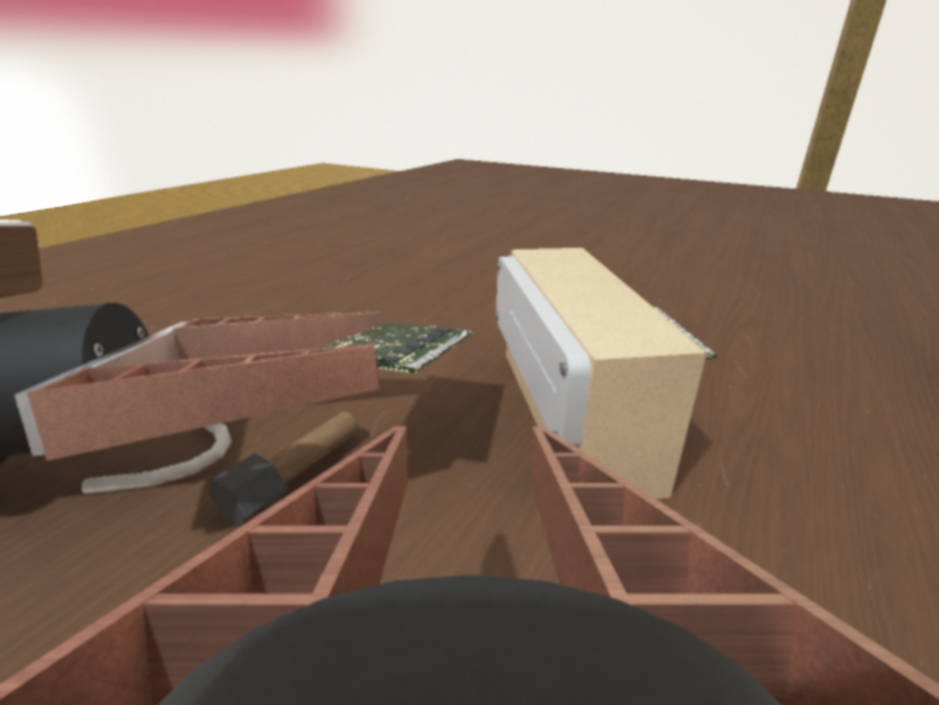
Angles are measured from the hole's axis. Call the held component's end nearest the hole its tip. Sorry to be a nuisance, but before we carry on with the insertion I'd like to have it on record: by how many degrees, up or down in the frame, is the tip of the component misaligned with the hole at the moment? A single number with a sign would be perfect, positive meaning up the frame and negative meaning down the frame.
-9°

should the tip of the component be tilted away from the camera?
yes

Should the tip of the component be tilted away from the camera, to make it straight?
Yes

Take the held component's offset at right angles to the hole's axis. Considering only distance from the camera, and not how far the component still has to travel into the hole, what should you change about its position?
Move it farther from the camera
